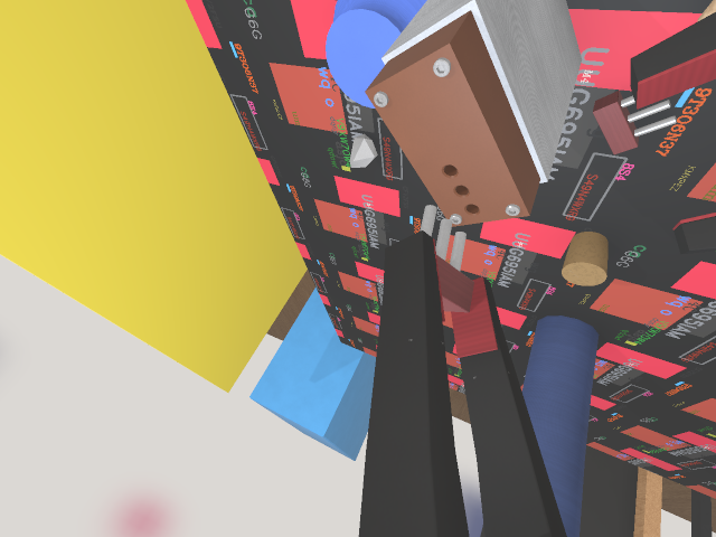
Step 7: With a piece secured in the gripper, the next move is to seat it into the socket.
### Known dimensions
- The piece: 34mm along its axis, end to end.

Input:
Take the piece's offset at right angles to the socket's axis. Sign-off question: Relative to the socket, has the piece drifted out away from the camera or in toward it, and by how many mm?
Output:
In toward the camera, 4.3 mm
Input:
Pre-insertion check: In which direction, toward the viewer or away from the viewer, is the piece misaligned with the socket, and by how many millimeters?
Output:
Toward the viewer, 4.3 mm
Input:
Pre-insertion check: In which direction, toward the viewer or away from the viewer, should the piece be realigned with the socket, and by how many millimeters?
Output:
Away from the viewer, 4.3 mm
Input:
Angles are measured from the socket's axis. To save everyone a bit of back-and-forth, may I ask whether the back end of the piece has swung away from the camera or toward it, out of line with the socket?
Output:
Away
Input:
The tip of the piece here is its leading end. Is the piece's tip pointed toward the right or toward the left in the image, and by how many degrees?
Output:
Toward the left, 11°
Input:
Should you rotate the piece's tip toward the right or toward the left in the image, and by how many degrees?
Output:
Toward the right, 11°
